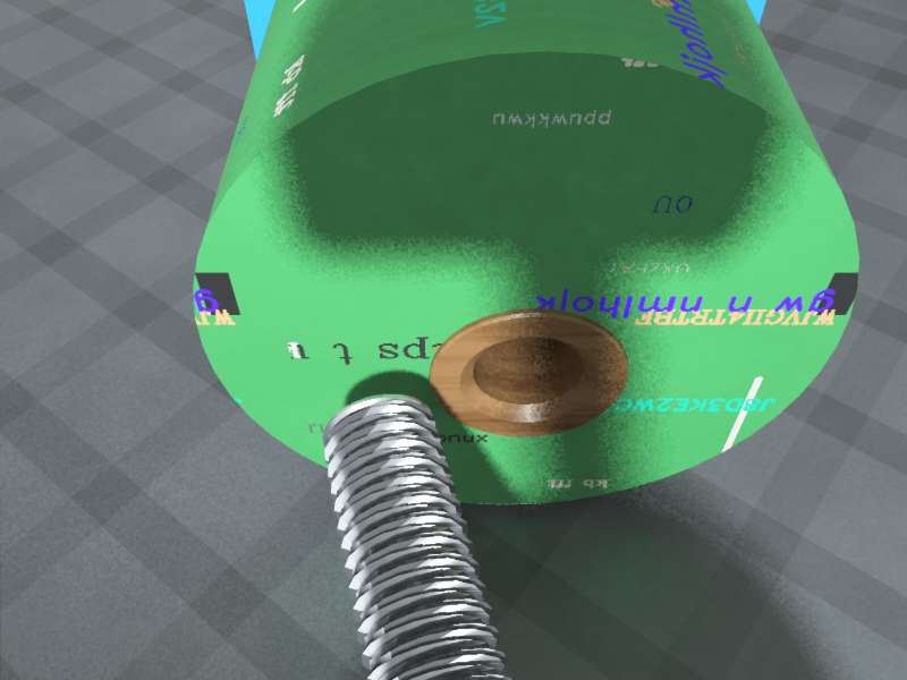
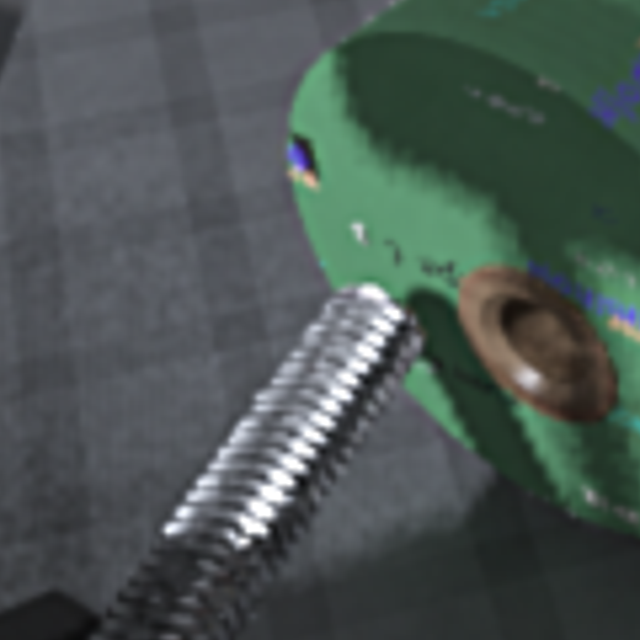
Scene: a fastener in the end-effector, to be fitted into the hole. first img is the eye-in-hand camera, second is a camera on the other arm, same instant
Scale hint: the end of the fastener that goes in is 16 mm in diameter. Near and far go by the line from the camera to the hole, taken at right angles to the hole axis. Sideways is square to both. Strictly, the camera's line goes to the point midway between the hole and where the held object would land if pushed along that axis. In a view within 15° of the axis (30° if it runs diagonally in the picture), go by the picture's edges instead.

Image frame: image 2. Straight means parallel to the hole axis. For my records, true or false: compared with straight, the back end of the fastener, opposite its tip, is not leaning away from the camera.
True
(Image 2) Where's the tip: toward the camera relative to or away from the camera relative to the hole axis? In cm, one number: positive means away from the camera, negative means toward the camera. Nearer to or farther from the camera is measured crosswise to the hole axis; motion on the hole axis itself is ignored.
+1.12
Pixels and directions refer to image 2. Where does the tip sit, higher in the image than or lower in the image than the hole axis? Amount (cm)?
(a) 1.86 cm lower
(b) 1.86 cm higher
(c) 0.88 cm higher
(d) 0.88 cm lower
b
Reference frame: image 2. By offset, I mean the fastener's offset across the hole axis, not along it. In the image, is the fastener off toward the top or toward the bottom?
Top
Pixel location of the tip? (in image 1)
(377, 427)
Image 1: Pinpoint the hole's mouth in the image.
(528, 382)
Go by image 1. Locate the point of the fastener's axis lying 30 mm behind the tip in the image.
(428, 635)
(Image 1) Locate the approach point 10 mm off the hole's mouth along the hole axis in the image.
(533, 438)
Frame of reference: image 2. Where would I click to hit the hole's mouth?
(533, 349)
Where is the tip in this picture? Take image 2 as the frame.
(378, 322)
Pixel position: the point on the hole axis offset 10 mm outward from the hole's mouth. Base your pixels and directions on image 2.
(491, 390)
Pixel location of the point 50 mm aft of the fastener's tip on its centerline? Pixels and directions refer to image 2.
(207, 573)
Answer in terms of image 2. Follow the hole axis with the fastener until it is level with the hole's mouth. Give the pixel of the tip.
(420, 285)
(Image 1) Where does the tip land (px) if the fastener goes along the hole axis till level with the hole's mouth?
(381, 373)
